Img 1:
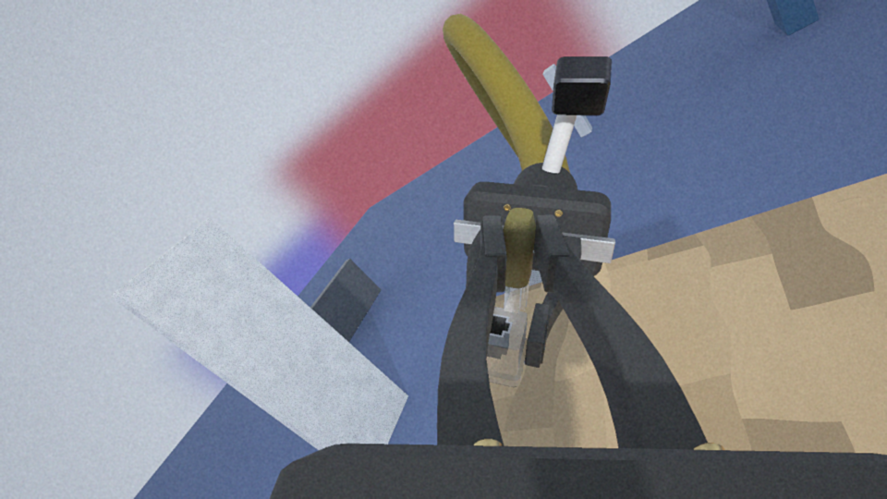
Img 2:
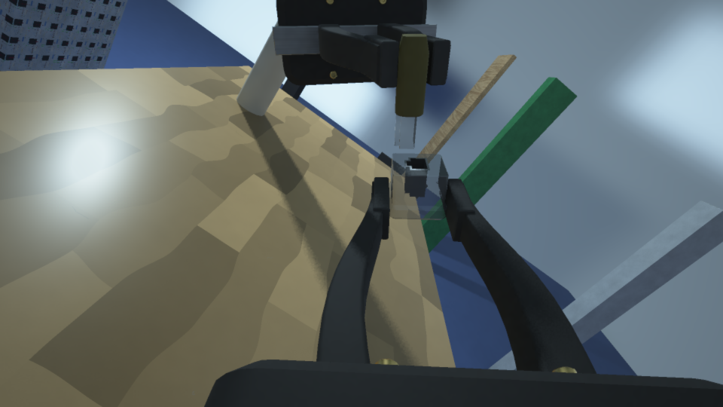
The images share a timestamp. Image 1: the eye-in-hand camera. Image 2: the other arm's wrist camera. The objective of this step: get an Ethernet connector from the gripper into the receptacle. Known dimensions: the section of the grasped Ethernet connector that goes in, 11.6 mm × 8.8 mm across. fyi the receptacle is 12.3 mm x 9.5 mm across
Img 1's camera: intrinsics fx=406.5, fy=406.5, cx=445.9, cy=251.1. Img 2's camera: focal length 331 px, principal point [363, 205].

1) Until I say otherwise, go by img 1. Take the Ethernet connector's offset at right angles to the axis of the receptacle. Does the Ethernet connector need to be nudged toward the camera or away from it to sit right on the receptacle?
Toward it
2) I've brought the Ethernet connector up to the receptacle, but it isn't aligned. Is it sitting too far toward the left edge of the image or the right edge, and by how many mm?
The right edge, 7 mm
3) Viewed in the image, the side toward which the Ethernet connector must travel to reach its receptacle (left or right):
Left
